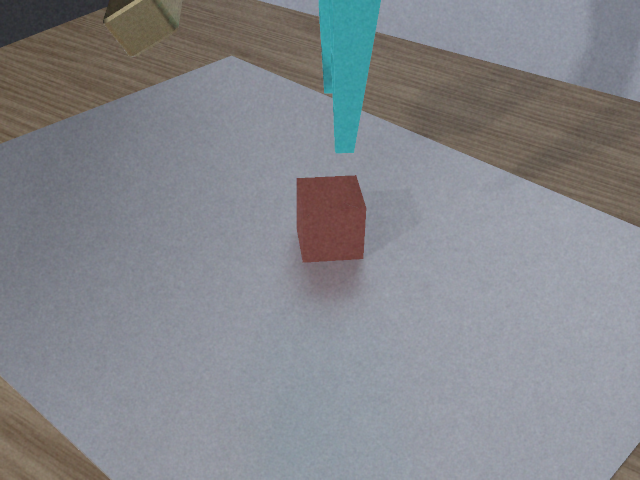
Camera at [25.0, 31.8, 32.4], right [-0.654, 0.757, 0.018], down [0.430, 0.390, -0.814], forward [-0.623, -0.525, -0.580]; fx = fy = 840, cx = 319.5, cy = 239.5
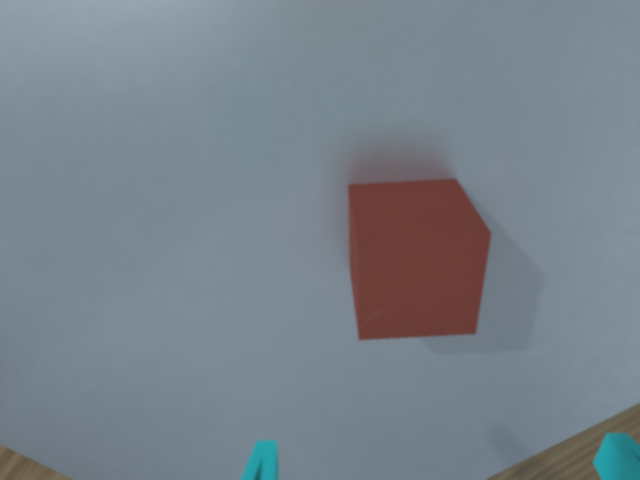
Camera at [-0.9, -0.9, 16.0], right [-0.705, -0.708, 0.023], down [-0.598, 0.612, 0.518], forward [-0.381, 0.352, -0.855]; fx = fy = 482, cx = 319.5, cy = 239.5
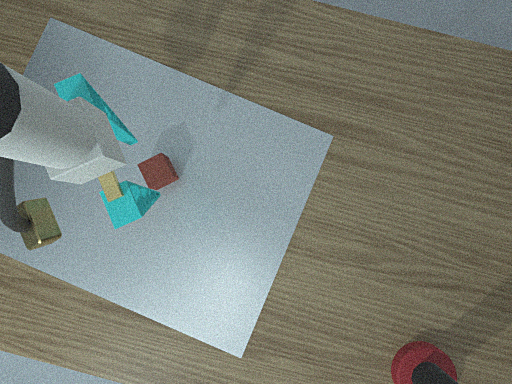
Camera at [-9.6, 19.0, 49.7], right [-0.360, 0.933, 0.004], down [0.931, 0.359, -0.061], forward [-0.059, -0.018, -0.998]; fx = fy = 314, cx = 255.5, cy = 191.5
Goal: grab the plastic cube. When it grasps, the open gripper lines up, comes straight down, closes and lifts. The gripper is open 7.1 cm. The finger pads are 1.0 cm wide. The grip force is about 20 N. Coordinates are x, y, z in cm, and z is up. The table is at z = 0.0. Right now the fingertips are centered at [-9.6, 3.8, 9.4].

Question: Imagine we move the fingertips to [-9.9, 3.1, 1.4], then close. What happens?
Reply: It's held firmly, and lifts cleanly.
